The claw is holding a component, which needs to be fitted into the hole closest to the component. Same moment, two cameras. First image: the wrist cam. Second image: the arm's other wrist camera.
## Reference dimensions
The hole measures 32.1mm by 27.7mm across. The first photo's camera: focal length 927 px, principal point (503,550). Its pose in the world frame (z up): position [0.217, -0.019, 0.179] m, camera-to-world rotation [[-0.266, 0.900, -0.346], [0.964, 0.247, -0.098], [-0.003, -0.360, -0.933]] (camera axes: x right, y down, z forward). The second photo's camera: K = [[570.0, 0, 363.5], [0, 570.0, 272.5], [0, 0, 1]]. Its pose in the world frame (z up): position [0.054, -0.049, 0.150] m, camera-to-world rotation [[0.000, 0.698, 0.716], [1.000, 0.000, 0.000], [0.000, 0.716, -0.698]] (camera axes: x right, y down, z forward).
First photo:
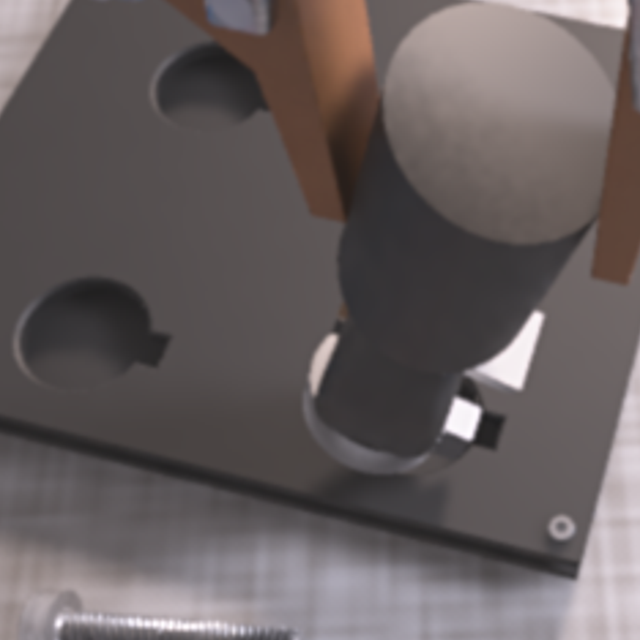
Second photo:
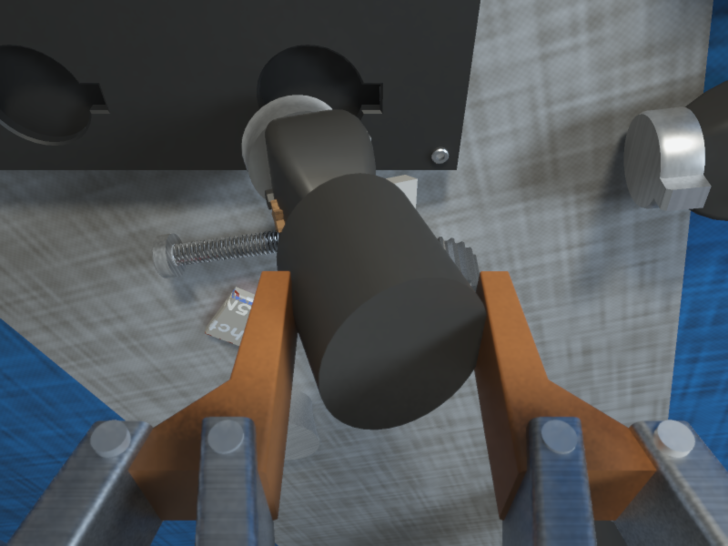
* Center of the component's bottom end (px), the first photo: (373,412)
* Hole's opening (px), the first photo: (413,412)
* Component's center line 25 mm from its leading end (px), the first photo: (404,345)
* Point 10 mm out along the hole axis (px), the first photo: (408,387)
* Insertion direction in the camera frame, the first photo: [0.00, 0.36, 0.93]
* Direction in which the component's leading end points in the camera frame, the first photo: [-0.33, 0.32, 0.89]
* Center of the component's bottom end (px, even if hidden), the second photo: (292,142)
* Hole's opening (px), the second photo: (311,98)
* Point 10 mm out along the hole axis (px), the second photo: (309,118)
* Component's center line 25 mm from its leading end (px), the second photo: (318,193)
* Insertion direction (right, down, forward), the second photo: [0.00, -0.72, 0.70]
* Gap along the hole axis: 10.1 mm
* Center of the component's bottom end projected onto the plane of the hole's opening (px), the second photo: (296,122)
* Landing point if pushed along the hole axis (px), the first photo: (380,436)
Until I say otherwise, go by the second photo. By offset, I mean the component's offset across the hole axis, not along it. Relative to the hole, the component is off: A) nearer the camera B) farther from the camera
B
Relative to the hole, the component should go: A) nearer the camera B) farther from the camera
A
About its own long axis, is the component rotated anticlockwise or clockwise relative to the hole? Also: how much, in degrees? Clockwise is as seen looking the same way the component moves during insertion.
0°
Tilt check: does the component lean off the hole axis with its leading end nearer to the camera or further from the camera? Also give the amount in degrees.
8° further
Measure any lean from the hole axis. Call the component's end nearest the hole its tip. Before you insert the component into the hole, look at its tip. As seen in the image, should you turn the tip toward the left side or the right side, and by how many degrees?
The right side, 18 degrees
